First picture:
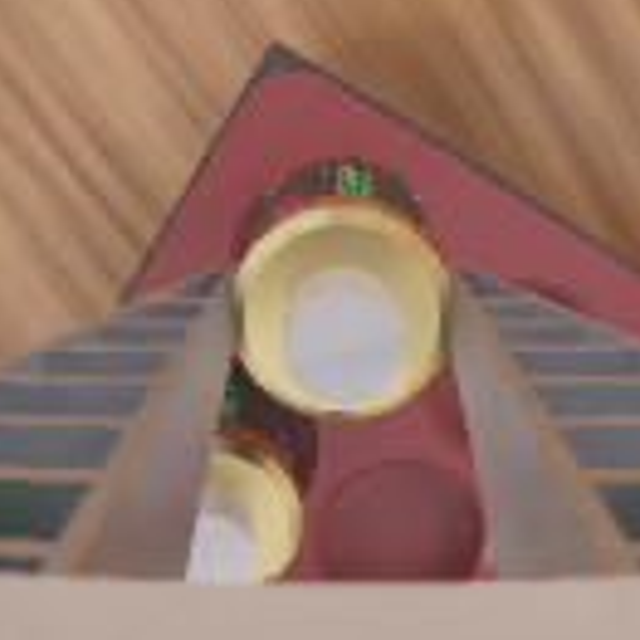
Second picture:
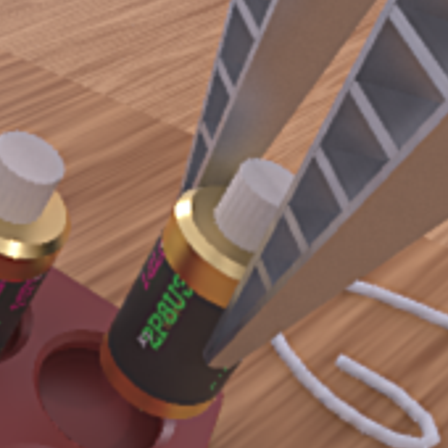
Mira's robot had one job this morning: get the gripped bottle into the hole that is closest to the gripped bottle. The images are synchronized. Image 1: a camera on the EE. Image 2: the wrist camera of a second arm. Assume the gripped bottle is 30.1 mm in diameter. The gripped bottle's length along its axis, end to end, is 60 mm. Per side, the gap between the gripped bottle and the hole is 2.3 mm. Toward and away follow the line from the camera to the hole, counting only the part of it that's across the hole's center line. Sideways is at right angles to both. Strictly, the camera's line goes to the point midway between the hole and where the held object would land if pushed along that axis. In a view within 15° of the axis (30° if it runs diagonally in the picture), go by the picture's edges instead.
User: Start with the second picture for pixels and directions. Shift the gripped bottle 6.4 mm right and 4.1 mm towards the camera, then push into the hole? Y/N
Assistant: No. That move goes the wrong way. Swing the gripped bottle's rear end 5° right, pivoting on its leading end. Shift the gripped bottle 6.4 mm left and 4.1 mm towards the camera. Then push it straight in.
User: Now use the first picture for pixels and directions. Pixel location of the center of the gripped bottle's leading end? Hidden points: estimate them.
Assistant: x=342, y=236
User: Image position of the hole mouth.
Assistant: x=332, y=266
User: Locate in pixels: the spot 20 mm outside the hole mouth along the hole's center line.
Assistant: x=338, y=289
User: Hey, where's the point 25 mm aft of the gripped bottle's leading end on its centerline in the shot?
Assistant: x=342, y=274
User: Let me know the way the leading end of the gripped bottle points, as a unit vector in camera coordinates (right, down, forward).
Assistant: [0.00, -0.26, 0.96]
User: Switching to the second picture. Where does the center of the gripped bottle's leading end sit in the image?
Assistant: x=155, y=373
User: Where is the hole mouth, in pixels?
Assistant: x=106, y=392
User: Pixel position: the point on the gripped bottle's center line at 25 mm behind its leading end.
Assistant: x=199, y=303
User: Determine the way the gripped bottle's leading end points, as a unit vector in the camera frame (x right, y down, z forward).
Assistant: [-0.40, 0.63, 0.67]
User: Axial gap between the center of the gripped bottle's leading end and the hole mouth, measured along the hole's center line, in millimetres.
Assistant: 11.3 mm
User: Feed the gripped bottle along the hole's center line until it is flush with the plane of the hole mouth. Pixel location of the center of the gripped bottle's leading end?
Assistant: x=134, y=399
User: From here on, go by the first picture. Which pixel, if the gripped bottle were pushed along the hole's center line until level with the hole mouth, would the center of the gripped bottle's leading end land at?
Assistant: x=338, y=226
